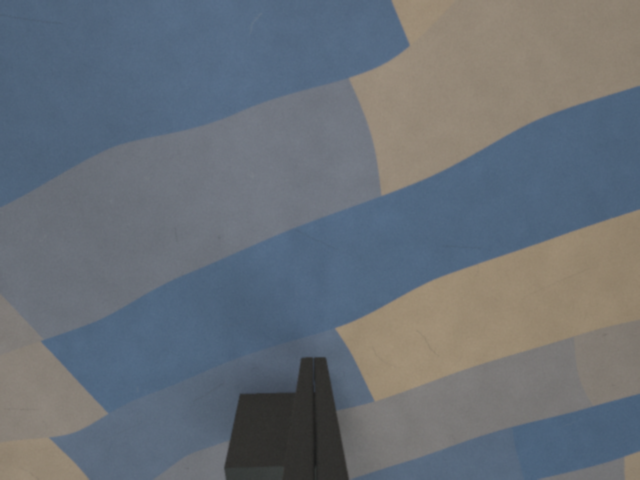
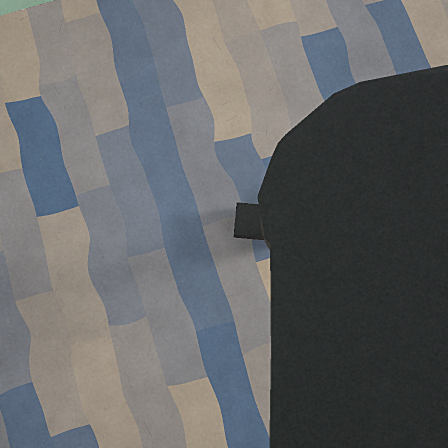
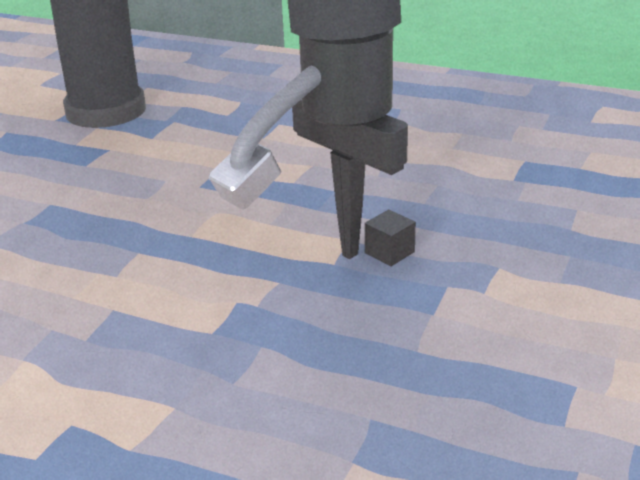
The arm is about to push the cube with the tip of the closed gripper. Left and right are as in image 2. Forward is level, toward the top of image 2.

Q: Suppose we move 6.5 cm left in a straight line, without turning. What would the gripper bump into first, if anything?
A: The cube
